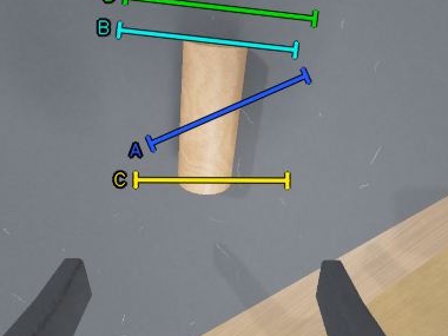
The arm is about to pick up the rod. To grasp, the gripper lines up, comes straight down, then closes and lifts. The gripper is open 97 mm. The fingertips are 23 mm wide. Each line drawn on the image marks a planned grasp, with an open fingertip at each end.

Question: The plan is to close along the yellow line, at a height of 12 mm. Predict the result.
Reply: It's held firmly, and lifts cleanly.
